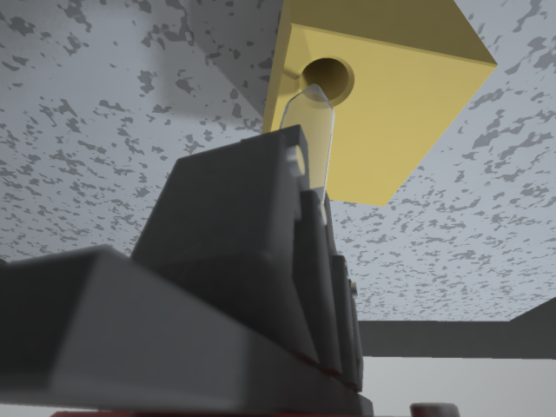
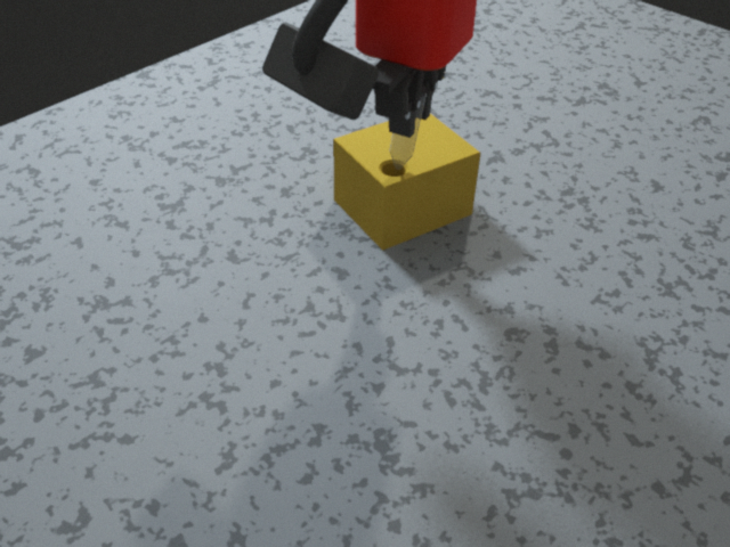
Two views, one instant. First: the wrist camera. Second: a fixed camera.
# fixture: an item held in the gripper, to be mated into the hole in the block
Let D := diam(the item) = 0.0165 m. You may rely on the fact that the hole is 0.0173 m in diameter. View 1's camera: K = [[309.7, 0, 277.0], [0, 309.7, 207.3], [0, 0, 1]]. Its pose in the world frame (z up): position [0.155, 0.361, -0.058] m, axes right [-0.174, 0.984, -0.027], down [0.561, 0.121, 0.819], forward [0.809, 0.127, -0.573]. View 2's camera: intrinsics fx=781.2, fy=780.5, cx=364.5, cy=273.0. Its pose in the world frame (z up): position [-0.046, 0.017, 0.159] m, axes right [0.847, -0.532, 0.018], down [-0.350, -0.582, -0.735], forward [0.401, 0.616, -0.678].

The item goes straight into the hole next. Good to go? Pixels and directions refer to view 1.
Not yet. Tilt the item's tail end 9° to the right and 2° further from the camera, pivoting on its tip. Shift the item 3 mm to the right. Then guide it straight in.
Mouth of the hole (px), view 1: (324, 84)
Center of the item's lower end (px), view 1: (314, 89)
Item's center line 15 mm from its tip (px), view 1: (309, 116)
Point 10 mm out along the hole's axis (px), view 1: (325, 102)
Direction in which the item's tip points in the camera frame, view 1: [0.19, -0.80, 0.57]
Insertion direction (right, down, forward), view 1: [0.03, -0.82, 0.57]
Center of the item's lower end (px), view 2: (398, 167)
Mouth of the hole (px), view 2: (393, 167)
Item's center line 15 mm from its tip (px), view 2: (401, 151)
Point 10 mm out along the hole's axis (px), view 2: (394, 155)
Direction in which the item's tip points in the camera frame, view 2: [-0.12, 0.64, 0.76]
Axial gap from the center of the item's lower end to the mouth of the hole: 1 mm
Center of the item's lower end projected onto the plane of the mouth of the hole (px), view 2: (398, 169)
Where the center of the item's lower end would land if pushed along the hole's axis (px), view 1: (314, 86)

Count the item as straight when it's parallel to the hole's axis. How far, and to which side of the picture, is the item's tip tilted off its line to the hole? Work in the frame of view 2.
6° to the left

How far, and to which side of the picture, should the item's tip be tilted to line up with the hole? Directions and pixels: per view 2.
6° to the right
